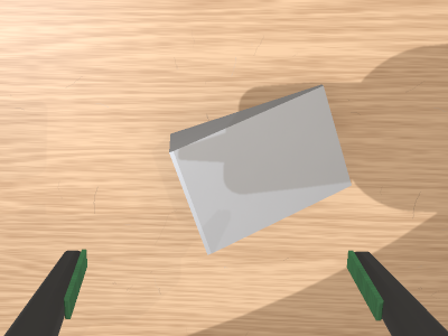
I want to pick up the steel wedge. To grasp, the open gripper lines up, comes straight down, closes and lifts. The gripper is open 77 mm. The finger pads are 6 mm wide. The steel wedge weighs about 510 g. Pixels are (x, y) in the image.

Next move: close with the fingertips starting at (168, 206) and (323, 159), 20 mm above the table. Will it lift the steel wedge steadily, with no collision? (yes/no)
no
